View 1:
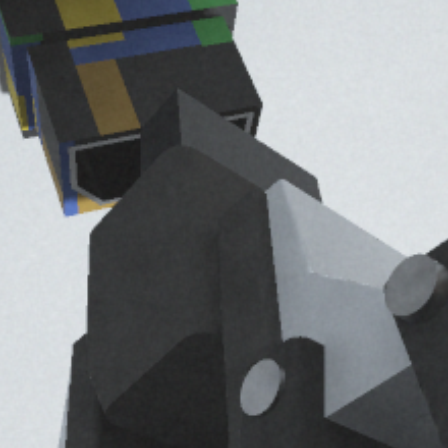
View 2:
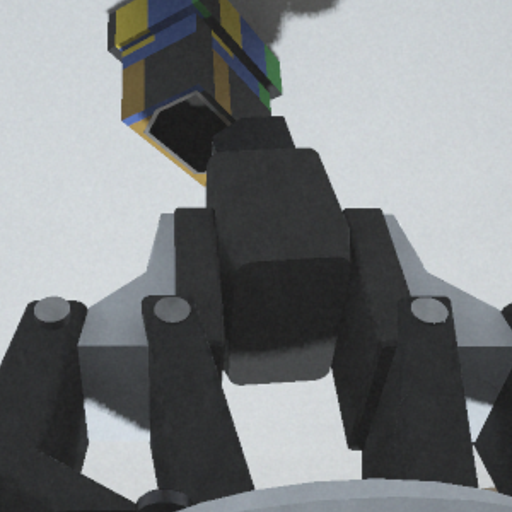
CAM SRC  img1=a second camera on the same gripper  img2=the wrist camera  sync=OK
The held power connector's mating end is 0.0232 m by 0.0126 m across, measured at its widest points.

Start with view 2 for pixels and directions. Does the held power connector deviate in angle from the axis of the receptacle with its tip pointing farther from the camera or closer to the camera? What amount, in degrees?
22° farther
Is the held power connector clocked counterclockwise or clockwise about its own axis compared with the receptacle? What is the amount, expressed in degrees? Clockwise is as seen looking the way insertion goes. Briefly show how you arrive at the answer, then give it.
Across its tip, its midline runs from (210, 173) to (277, 170)
Matched to the receptacle, that would run from (216, 189) to (273, 153)
So it's rolled about 36° clockwise
So: 36° clockwise
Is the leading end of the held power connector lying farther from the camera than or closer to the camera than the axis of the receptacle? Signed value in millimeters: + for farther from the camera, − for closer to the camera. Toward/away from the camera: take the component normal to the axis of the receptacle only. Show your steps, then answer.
View 2: tip at (244, 172), receptacle at (201, 140)
View 1: tip at (219, 165), receptacle at (161, 162)
Let g be the gap along the axis, d the offset away from view 2's camera, and s the offset to the right in view 2
s ≈ 7.6 mm
In view 2 it looks 6.1 mm out along the axis: 0.81 g + 0.59 d - 0.02 s = 6.1
In view 1 it looks 6.9 mm across the axis (right is positive): 0.71 d + 0.71 s = 6.9
Solving: g = 6.2 mm, d = 2.1 mm
So: 2.1
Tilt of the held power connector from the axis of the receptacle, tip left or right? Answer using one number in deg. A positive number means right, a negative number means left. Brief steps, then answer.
Tip at (244, 172)
30 mm back along its center line: (273, 279)
If it were straight, that would be at (254, 320)
The difference has a component of 18.3 px right
At about 6.16 px/mm, that's 18.3 / 6.16 = 3.0 mm
Its back end leans asin(3.0 / 30) = 6° that way, so its tip points left
So: -6
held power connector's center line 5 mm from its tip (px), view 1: (222, 190)
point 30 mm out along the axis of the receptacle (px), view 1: (235, 353)
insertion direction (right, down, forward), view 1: [-0.36, -0.85, 0.38]
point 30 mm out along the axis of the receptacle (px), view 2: (207, 284)
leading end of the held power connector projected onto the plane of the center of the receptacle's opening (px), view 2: (242, 144)
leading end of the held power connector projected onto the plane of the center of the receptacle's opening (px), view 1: (204, 128)
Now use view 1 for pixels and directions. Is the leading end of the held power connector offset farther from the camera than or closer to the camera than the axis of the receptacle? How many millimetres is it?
3.6 mm closer
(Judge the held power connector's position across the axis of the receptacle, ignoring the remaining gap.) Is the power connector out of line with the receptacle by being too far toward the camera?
Yes
